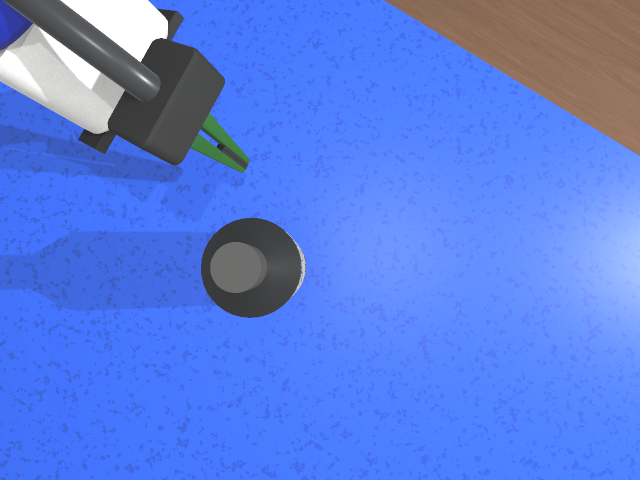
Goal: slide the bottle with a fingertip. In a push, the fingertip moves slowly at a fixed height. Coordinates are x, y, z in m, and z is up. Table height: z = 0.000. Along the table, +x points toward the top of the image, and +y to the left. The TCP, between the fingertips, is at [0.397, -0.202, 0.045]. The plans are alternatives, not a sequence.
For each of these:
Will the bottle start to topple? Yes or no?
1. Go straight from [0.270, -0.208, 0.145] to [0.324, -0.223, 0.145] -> Yes
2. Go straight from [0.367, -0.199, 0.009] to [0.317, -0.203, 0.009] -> No
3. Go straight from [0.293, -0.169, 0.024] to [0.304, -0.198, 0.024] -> No
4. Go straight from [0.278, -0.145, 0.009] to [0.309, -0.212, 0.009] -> No
